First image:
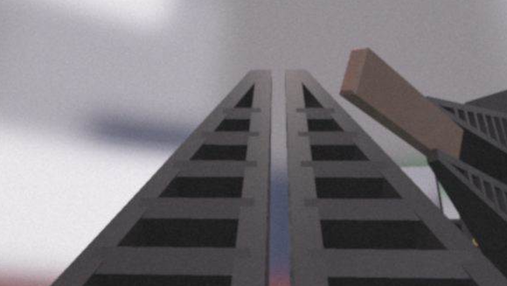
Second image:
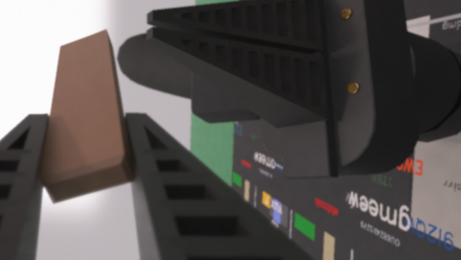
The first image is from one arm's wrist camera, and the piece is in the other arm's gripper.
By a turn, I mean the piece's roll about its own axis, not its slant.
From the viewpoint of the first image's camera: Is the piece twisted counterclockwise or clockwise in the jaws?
clockwise
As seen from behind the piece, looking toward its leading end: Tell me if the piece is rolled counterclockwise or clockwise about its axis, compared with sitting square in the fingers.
counterclockwise
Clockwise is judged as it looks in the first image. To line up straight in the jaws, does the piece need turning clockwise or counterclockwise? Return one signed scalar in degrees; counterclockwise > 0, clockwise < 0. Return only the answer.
20
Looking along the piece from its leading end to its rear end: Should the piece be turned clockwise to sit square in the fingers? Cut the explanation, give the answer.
no
